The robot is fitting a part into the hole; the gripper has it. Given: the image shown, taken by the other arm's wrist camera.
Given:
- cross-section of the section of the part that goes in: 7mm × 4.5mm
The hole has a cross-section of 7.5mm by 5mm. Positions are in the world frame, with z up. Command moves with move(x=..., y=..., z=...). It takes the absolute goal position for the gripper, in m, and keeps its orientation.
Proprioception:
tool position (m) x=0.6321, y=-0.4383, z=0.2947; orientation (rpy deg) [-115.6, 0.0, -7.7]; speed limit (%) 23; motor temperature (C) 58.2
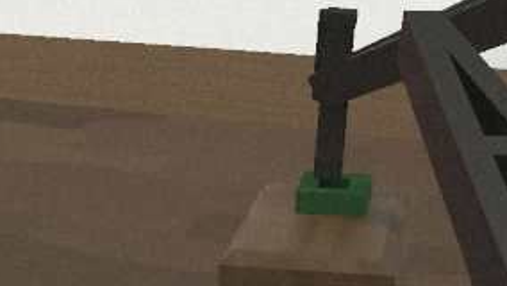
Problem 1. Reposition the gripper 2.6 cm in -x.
move(x=0.6061, y=-0.4383, z=0.2947)
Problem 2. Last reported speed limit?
23%
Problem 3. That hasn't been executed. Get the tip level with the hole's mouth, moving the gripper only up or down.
move(x=0.6321, y=-0.4383, z=0.2943)
